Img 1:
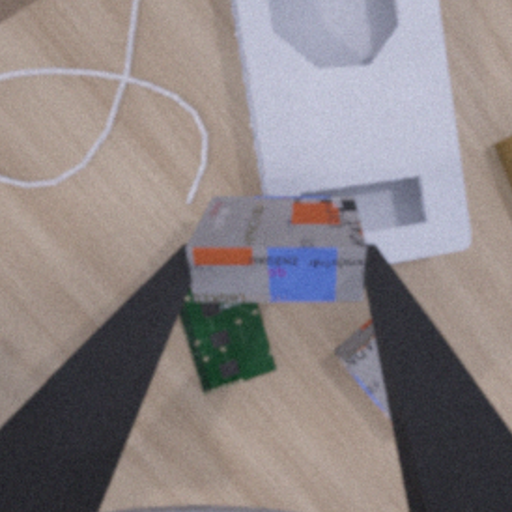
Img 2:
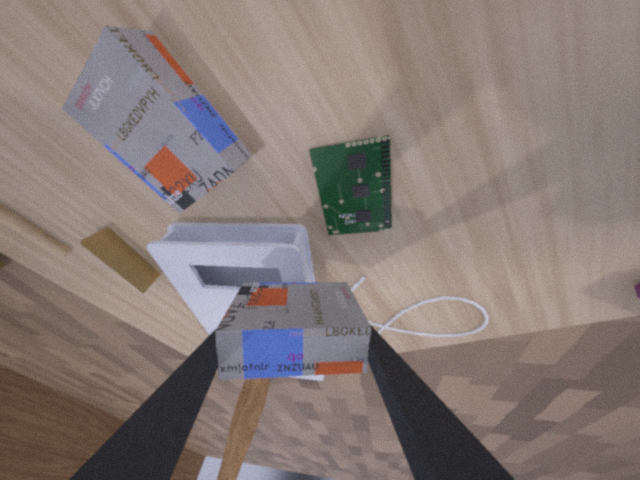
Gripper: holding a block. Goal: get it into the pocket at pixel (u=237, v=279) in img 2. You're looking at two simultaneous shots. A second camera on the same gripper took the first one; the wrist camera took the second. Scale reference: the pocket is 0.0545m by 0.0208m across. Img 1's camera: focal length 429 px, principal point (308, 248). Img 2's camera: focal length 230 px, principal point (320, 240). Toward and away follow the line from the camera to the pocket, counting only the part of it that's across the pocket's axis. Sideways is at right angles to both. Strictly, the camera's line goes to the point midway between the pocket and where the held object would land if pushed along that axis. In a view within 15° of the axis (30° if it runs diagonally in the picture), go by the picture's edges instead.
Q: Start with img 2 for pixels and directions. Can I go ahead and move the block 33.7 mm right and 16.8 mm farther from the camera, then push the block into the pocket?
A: Not yet. That move goes the wrong way. Tilt the block's tail end 30° farther from the camera, pivoting on its leading end. Roll it 6° counterclockwise, as seen from its tail end. Shift the block 33.7 mm left and 16.8 mm farther from the camera. Then push it straight in.
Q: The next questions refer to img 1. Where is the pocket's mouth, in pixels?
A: (366, 208)
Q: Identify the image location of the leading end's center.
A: (284, 218)
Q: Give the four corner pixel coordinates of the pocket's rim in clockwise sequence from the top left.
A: (300, 192), (420, 175), (427, 222), (308, 242)
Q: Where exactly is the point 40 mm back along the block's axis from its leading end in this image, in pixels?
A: (277, 274)
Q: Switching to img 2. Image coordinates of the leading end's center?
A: (296, 299)
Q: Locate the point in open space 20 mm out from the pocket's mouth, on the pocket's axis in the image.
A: (221, 308)
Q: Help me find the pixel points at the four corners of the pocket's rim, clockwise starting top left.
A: (188, 264), (278, 268), (285, 293), (202, 288)
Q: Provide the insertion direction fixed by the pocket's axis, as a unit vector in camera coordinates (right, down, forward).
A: [0.14, -0.62, 0.77]
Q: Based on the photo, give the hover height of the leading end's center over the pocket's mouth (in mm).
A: 11.1 mm
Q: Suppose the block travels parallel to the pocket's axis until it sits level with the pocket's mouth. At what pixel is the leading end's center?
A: (300, 282)
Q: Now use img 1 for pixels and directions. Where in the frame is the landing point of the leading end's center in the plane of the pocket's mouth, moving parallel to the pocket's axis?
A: (279, 220)
